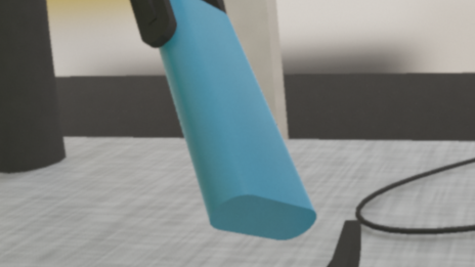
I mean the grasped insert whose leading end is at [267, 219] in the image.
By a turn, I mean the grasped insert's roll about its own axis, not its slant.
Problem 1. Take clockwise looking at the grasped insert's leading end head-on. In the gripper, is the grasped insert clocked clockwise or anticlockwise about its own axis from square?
Anticlockwise
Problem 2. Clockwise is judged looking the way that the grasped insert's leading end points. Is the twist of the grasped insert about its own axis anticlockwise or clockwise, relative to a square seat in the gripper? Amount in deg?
9° clockwise
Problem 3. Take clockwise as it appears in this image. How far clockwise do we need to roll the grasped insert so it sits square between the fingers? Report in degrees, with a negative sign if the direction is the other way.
9
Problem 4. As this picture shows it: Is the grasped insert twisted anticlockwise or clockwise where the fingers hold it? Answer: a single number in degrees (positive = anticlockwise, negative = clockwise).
9
